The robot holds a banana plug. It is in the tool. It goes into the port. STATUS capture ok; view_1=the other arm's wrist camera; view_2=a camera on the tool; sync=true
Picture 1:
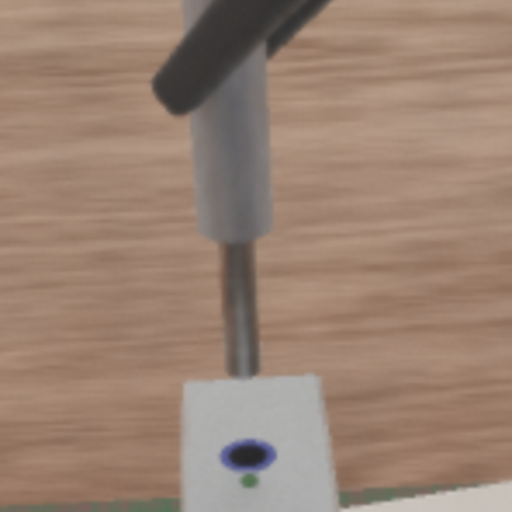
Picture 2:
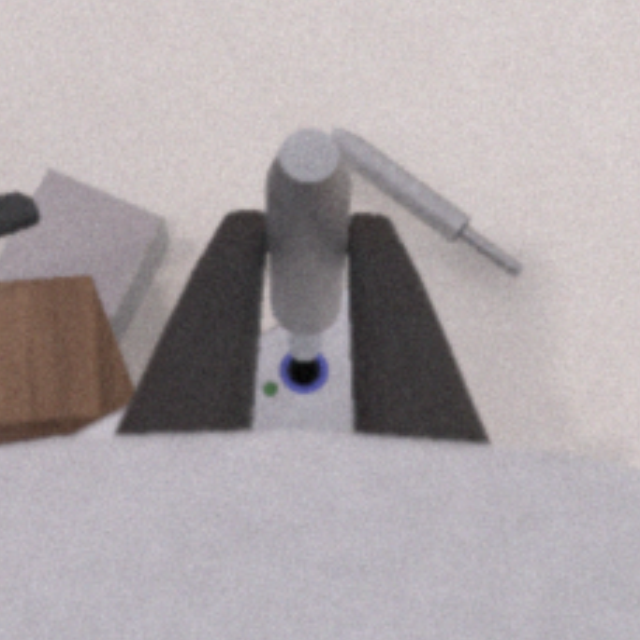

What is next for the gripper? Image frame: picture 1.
It's lined up and straight, so slide it straight in.
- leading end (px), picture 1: (243, 373)
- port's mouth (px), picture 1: (248, 455)
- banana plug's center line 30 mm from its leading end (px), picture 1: (229, 117)
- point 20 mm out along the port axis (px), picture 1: (239, 300)
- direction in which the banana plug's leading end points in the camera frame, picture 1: [0.04, 0.88, 0.47]
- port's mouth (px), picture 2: (304, 370)
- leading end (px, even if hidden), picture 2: (304, 347)
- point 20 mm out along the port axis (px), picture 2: (305, 325)
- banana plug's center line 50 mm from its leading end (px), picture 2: (308, 194)
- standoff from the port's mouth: 10.8 mm
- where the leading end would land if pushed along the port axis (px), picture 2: (304, 370)
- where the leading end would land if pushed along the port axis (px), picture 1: (248, 455)
